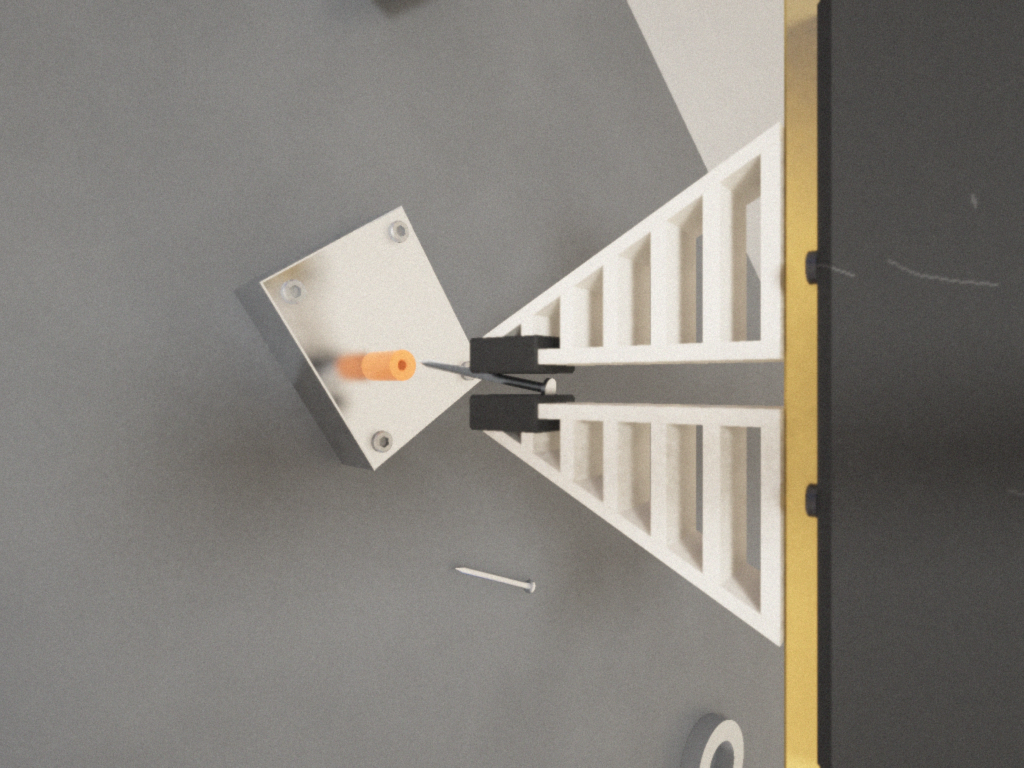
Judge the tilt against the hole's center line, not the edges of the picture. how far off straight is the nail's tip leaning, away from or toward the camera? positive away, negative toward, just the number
-15°

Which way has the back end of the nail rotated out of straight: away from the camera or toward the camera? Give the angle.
Away from the camera, 15°

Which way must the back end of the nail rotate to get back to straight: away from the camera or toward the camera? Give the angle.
Toward the camera, 15°

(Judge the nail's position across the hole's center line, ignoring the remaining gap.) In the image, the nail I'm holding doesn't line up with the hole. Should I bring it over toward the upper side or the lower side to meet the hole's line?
lower

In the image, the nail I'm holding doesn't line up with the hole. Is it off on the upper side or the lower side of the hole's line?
upper

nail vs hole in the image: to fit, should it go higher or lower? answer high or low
low

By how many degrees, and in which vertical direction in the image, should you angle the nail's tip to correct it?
11° down

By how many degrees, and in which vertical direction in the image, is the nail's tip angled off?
11° up

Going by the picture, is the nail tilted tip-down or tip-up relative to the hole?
tip-up
